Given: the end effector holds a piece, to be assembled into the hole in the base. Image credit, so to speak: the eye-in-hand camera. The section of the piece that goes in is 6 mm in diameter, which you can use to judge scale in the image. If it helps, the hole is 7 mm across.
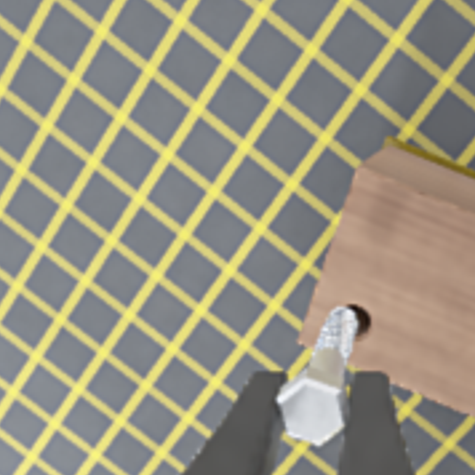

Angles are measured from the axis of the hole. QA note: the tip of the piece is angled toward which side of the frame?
Left
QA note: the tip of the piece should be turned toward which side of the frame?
Right
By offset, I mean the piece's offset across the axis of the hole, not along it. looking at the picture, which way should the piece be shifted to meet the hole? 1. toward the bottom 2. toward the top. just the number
1
